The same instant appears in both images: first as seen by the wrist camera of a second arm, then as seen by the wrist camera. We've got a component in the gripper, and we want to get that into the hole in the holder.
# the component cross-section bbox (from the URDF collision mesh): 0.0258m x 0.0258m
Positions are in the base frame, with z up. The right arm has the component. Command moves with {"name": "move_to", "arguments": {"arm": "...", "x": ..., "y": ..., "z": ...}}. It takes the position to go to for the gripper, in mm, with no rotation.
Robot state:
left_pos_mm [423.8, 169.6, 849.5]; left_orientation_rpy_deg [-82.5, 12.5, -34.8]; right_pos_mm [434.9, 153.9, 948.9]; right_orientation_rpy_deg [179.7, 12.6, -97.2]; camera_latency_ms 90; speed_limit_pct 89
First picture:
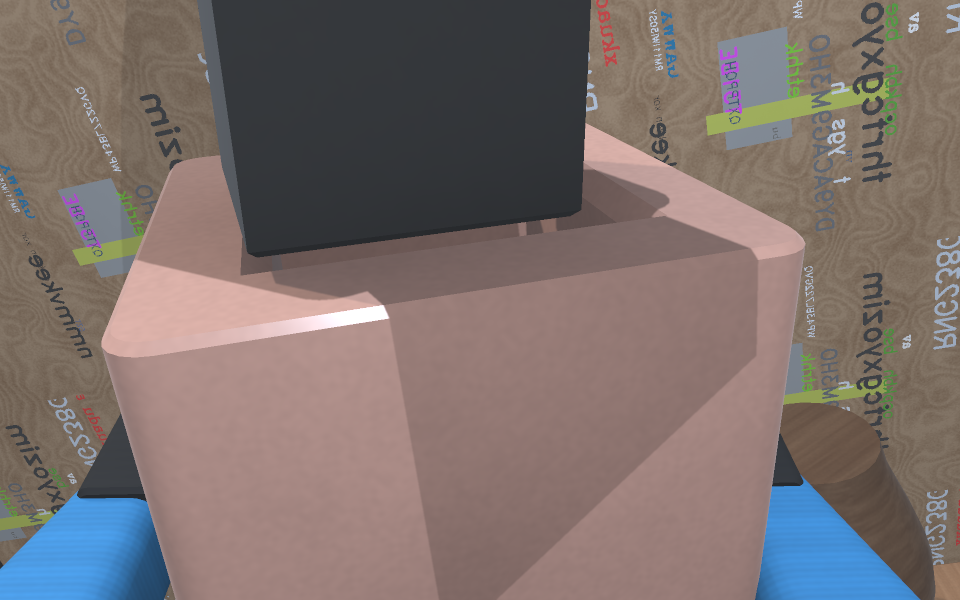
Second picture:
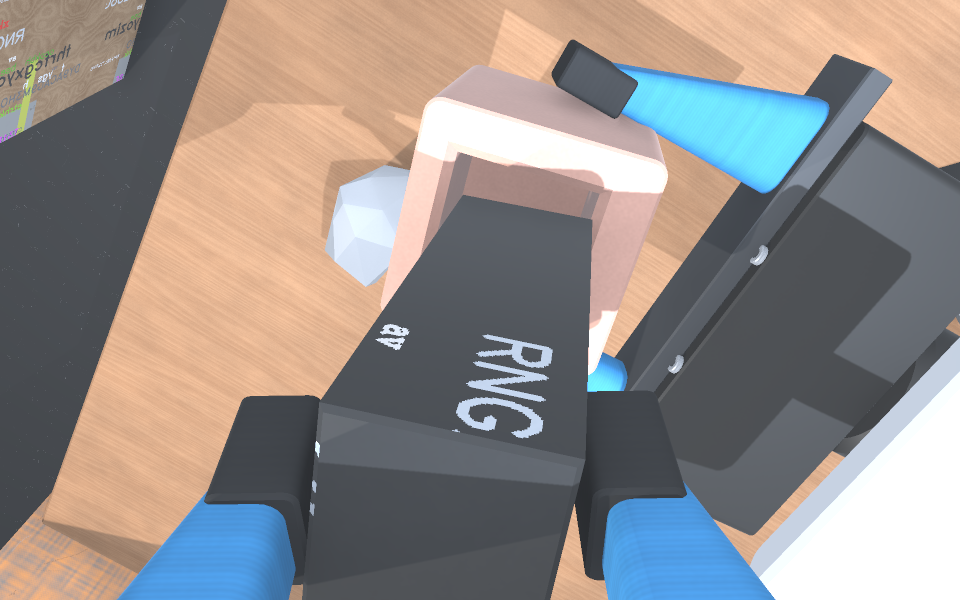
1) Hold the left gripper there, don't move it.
{"name": "move_to", "arguments": {"arm": "left", "x": 423.8, "y": 169.6, "z": 849.5}}
